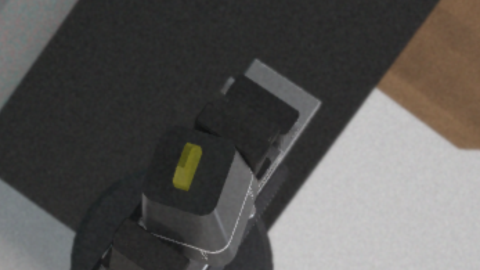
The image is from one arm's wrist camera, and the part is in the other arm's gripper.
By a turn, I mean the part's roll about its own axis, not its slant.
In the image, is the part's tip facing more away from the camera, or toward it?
Toward

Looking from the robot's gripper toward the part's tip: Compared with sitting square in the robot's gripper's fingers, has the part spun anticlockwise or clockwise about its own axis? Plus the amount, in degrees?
15 deg clockwise
